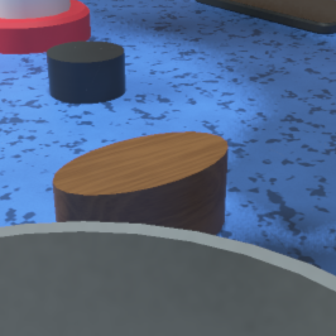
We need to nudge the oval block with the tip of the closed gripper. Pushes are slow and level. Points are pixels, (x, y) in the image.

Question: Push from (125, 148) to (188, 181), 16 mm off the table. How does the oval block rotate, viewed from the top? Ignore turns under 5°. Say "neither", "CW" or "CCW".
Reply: CW

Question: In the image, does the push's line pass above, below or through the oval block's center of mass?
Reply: Above it

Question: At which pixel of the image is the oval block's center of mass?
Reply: (145, 199)
